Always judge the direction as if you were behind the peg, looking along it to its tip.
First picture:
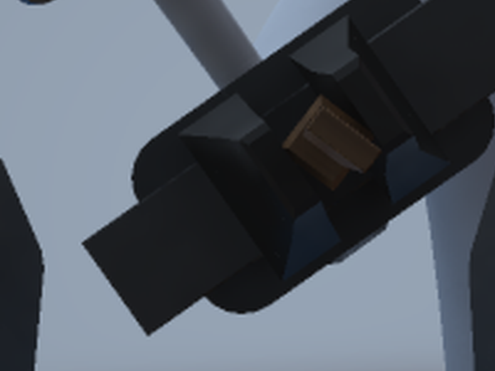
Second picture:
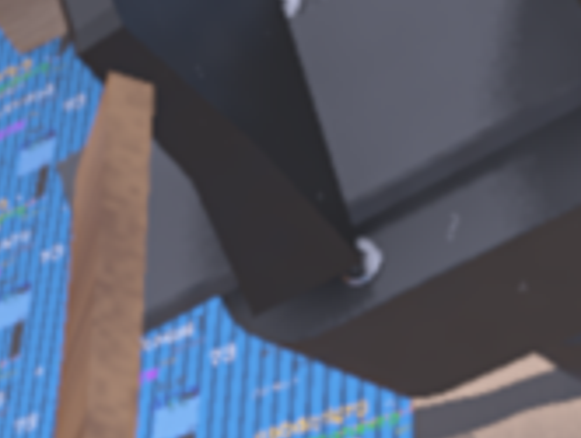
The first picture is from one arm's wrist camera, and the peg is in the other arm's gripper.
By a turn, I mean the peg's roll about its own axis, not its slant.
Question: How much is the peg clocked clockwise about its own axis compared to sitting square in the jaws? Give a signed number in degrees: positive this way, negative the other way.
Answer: 18
